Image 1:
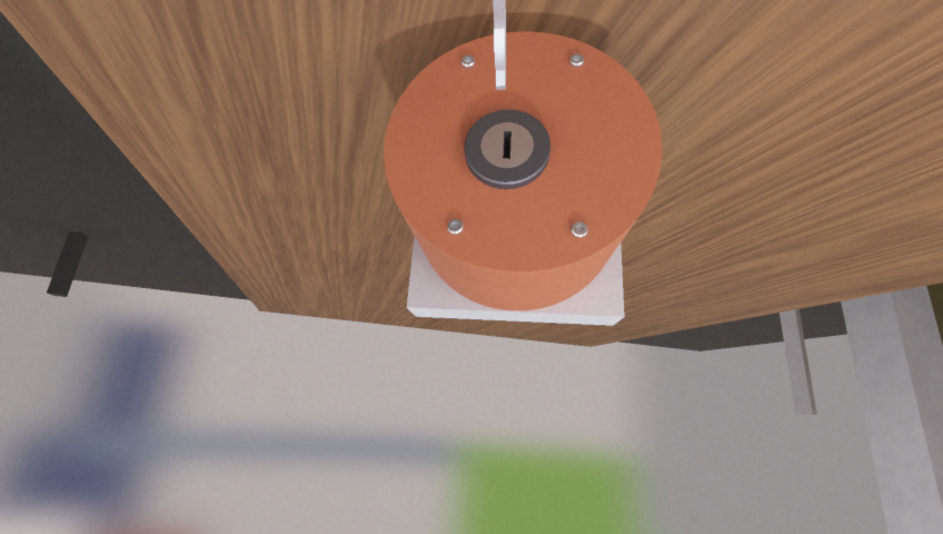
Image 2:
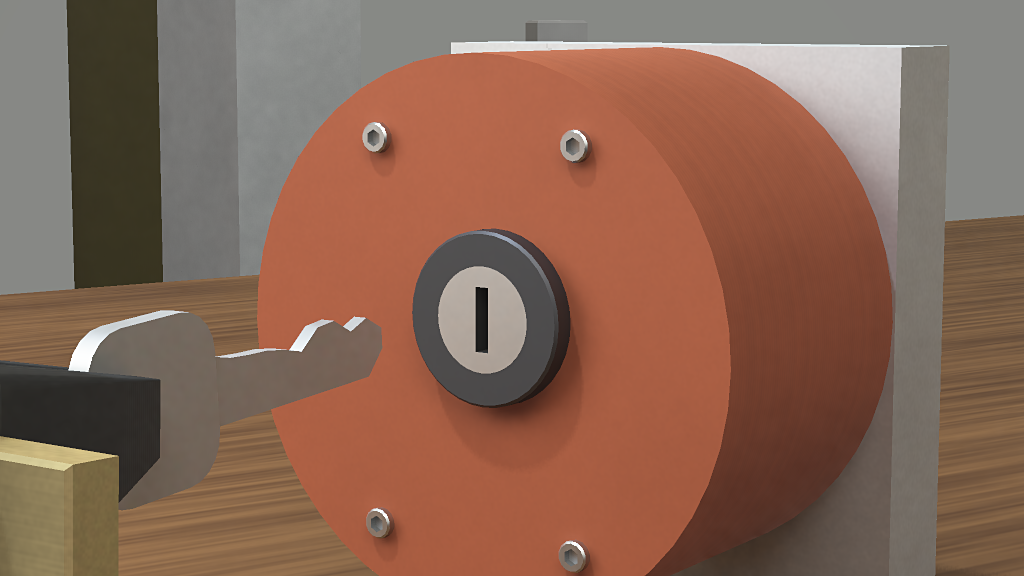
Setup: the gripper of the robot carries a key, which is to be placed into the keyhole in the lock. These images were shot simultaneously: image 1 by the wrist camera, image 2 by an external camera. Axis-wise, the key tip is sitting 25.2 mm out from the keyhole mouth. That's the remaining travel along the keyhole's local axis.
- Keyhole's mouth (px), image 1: [507, 144]
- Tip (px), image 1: [501, 85]
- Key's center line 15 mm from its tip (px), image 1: [499, 27]
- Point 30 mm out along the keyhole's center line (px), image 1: [506, 65]
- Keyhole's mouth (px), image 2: [481, 320]
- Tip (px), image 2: [375, 337]
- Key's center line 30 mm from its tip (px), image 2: [217, 386]
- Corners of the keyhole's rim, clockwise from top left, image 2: [475, 286], [488, 287], [488, 353], [475, 351]
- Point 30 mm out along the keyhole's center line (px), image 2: [344, 349]
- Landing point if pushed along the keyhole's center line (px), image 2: [489, 313]
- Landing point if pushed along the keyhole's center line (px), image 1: [502, 147]
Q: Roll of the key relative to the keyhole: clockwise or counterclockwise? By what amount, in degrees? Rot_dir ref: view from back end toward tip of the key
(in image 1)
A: 0.0 degrees
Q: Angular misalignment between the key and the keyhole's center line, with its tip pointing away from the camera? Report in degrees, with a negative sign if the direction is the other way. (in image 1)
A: -3.6
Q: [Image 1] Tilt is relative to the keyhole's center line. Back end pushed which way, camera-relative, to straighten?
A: Toward the camera.
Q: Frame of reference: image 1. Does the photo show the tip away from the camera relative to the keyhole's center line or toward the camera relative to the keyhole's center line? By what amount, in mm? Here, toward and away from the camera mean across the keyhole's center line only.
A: Toward, 1 mm
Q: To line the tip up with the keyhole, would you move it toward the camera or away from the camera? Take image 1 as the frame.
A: Away
